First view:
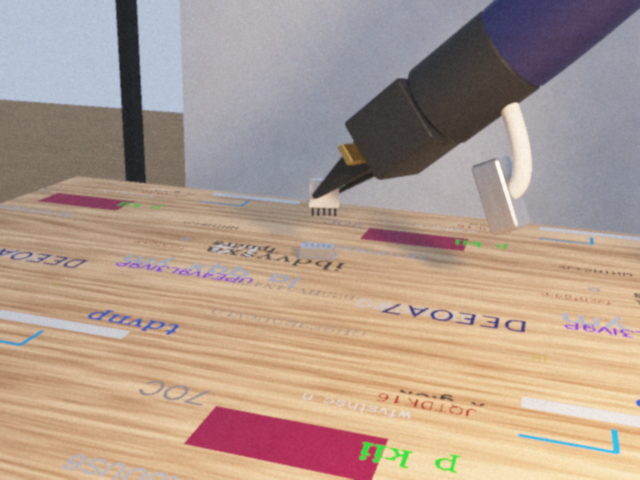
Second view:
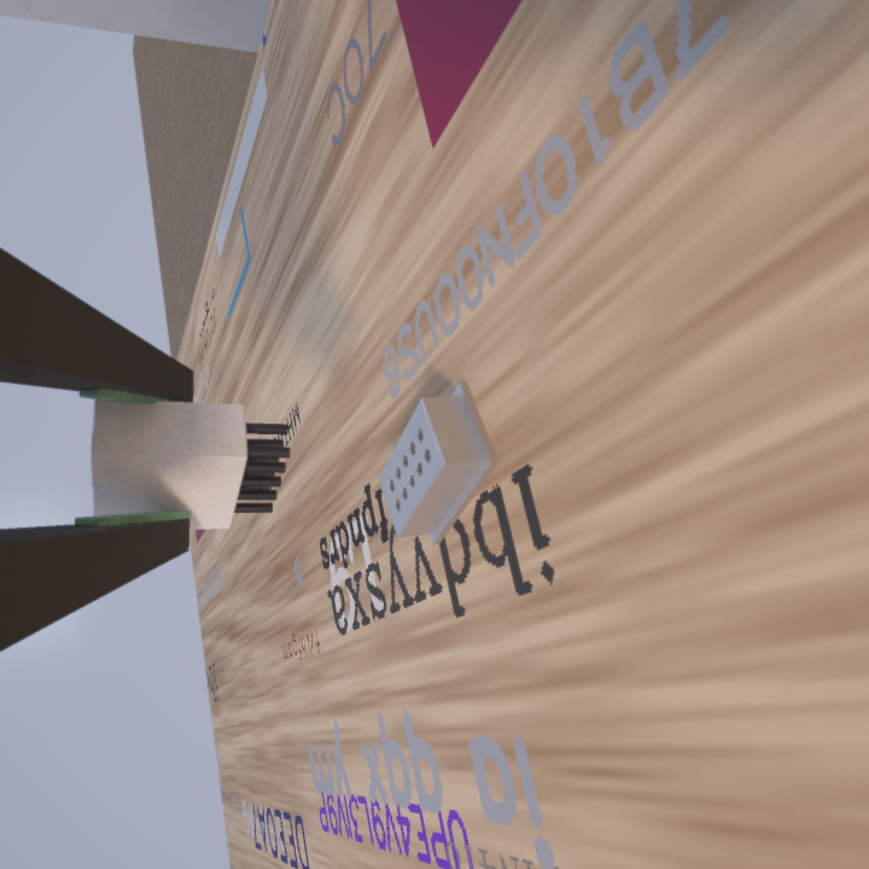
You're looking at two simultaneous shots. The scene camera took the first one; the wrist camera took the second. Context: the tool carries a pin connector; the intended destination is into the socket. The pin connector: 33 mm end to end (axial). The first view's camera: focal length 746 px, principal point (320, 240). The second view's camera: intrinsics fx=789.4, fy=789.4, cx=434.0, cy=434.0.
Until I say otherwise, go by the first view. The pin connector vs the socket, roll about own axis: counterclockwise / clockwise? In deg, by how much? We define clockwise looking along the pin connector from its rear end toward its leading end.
counterclockwise, 0.2 degrees
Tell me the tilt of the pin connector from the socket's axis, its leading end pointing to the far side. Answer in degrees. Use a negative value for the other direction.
-7.4
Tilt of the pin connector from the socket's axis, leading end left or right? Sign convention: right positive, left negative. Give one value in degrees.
0.6
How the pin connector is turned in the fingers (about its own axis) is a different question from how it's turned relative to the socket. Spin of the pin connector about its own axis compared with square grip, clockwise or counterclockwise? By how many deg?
counterclockwise, 31.8 degrees
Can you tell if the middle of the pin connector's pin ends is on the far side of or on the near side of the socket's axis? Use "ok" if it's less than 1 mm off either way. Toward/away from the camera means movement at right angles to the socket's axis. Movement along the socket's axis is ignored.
ok
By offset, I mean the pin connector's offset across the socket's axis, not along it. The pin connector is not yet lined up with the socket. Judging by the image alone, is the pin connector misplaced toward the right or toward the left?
Toward the right
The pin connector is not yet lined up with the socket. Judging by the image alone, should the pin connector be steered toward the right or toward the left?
Toward the left
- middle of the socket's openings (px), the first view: (317, 245)
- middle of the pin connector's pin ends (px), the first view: (324, 215)
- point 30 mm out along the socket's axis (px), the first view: (318, 214)
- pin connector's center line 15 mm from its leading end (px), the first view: (324, 199)
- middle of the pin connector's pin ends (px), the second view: (279, 470)
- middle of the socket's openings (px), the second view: (407, 471)
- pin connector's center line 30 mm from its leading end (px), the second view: (111, 468)
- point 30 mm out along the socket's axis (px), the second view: (269, 484)
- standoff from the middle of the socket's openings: 28.9 mm
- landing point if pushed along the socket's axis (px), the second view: (414, 458)
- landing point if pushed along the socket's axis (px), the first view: (323, 245)
